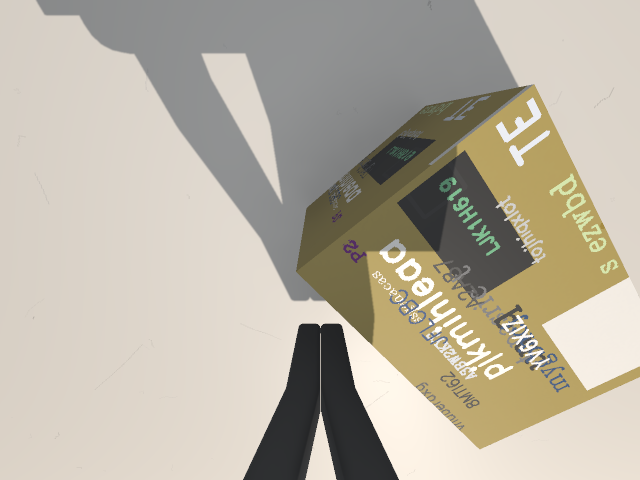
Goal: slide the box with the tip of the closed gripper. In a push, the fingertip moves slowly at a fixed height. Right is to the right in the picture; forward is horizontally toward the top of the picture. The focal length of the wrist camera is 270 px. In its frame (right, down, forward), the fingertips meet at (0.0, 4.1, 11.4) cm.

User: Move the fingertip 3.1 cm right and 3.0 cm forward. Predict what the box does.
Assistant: It slides along with almost no turn.
